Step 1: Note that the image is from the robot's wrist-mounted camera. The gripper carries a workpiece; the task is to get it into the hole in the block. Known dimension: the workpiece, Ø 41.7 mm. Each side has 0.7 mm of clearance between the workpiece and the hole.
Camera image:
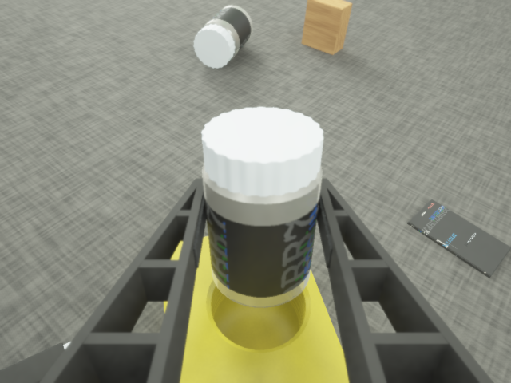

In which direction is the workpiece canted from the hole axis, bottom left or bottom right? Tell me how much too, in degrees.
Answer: right, 4°

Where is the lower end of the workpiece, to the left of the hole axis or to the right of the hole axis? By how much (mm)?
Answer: left, 0.5 mm

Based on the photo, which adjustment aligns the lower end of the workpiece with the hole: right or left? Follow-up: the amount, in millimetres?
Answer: right, 0.5 mm

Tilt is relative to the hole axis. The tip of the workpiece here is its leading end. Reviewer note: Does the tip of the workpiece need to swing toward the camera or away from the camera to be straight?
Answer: The tip needs to swing 9° away from the camera.

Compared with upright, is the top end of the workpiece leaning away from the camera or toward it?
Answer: away

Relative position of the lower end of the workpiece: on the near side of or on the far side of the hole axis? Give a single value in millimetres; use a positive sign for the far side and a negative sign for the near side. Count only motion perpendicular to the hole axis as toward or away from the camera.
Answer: 5.3

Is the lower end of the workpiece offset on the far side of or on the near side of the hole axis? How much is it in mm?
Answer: far side, 5.3 mm
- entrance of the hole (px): (258, 300)
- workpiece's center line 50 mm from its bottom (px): (262, 172)
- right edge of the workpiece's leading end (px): (304, 273)
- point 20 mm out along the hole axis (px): (261, 276)
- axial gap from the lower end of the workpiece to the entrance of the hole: 15.9 mm
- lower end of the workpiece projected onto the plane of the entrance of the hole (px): (258, 289)
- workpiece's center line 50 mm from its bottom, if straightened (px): (269, 188)
